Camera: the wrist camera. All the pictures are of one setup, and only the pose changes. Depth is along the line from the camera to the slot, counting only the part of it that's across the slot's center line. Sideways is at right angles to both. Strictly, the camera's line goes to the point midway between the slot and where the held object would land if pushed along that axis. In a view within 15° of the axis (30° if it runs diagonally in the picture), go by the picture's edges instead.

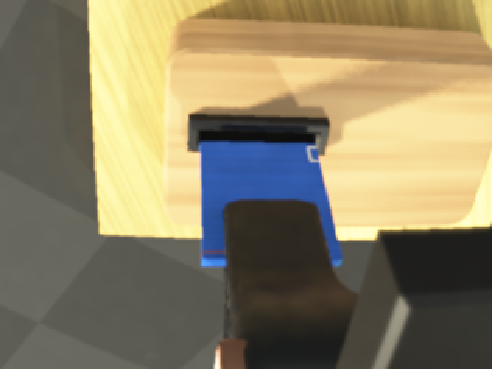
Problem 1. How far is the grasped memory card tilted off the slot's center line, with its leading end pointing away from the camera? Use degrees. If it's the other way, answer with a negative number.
-5.1

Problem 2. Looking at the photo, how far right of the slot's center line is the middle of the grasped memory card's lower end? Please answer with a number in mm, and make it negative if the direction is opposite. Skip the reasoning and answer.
-0.3

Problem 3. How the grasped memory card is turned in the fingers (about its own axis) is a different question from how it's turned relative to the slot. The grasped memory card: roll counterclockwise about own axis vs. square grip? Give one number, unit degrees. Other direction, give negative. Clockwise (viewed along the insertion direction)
0.0

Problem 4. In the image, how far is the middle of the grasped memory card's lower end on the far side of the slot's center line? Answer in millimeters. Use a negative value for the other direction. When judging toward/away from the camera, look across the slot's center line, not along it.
-0.1
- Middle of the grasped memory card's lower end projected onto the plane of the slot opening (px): (257, 139)

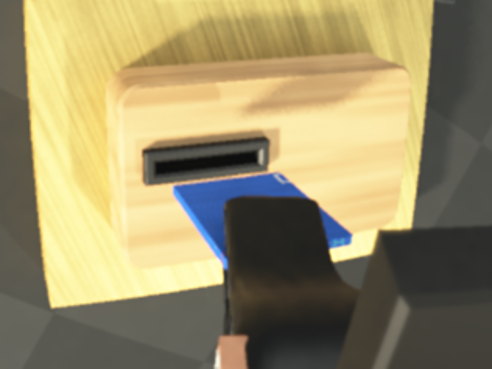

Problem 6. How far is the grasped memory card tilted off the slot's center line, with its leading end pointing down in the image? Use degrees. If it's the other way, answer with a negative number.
0.0

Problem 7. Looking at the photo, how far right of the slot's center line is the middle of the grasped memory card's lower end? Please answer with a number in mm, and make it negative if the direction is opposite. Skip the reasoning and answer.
0.1

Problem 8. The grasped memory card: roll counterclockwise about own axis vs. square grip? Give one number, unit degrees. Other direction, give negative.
-2.1

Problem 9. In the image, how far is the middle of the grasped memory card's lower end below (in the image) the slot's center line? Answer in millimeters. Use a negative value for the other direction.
0.2
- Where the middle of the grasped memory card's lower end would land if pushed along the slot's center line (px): (210, 164)

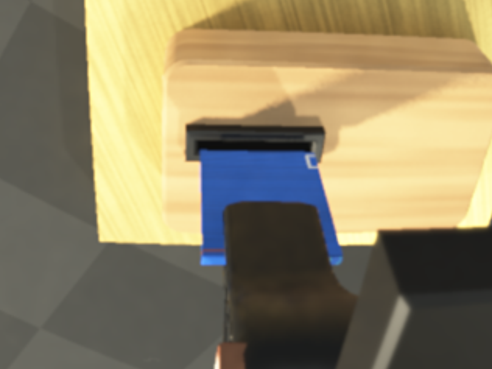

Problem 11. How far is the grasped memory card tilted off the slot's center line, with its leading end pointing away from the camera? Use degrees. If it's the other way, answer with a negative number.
0.0

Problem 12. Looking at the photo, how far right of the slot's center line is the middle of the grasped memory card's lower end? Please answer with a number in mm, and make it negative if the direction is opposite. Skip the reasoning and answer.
0.2

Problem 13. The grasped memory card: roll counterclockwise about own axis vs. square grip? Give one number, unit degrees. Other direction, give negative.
0.4

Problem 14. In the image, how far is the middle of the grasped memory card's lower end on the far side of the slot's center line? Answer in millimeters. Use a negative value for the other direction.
-0.3
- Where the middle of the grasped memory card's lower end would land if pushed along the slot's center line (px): (256, 147)

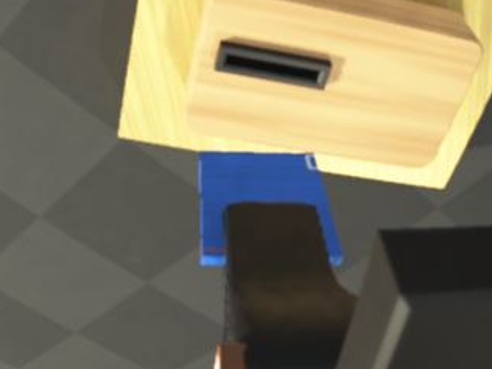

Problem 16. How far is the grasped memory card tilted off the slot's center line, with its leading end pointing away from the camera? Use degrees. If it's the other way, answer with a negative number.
4.0

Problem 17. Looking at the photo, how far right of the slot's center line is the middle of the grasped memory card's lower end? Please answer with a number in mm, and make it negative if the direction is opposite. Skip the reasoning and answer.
-5.6

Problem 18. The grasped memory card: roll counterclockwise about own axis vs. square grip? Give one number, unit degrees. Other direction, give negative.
0.0

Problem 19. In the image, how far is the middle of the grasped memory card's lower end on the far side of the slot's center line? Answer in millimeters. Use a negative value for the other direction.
-2.1
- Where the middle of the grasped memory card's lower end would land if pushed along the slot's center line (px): (251, 64)

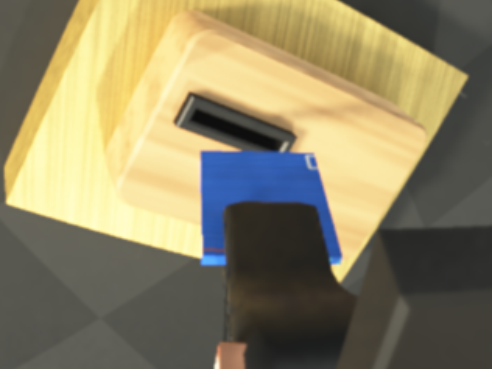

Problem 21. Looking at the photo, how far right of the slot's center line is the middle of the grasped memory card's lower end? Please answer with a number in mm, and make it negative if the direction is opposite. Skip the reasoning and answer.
-0.1

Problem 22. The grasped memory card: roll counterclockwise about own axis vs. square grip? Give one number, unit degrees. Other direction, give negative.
0.0

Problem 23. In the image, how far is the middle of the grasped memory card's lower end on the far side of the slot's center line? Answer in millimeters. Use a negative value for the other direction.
-2.0
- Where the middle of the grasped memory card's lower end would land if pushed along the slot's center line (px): (235, 127)

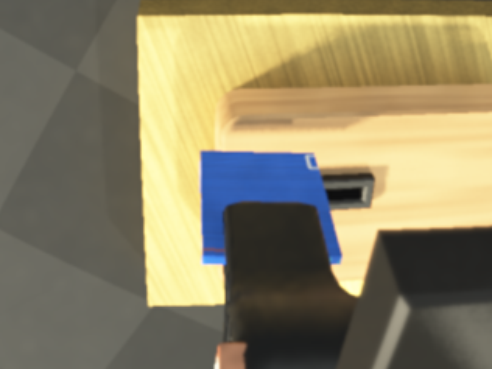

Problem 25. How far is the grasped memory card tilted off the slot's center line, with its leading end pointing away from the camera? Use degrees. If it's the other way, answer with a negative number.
-6.9

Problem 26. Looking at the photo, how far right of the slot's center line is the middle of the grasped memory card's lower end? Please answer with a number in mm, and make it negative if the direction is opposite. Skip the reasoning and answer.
-7.6

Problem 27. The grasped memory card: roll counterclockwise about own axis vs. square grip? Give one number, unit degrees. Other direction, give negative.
0.0

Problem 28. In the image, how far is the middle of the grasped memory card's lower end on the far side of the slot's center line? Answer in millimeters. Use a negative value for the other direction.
-16.0
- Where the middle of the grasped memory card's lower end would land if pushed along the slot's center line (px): (255, 150)

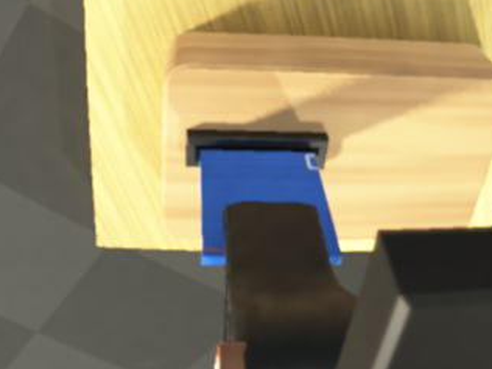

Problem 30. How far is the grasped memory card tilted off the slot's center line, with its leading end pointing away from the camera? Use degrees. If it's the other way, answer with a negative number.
0.0

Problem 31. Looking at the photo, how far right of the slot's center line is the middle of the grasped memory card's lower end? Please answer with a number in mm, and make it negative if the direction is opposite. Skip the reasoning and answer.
0.0

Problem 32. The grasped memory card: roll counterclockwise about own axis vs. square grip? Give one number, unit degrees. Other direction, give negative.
0.0

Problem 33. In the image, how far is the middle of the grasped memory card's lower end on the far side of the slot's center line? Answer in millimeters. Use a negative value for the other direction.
0.0
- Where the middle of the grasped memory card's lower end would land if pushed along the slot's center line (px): (257, 154)

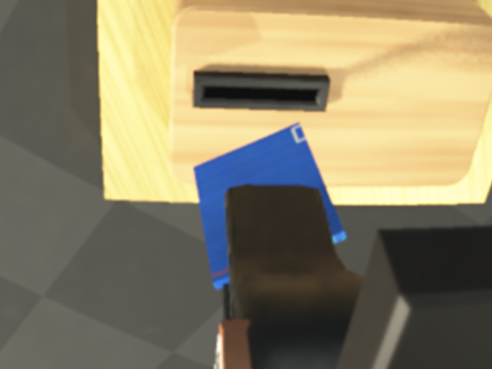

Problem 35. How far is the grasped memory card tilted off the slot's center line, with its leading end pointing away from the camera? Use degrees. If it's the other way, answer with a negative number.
-5.3

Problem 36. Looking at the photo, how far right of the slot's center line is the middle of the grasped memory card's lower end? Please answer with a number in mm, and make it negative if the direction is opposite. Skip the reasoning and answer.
-4.7

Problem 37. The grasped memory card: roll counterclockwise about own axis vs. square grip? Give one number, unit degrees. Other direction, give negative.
26.7

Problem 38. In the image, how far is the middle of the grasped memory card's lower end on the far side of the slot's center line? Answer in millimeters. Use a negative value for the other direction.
5.3
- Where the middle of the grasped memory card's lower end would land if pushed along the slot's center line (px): (243, 119)
